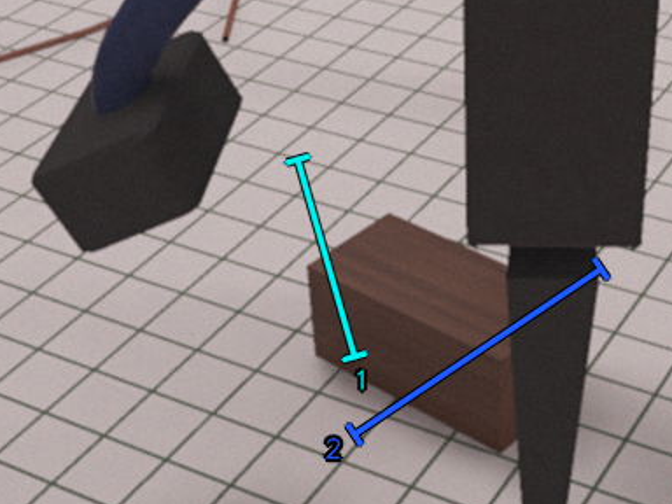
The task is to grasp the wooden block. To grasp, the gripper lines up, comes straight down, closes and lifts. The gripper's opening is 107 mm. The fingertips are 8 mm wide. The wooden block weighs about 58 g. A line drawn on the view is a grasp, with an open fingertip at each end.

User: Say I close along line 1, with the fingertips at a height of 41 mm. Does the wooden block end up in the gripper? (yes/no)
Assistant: no
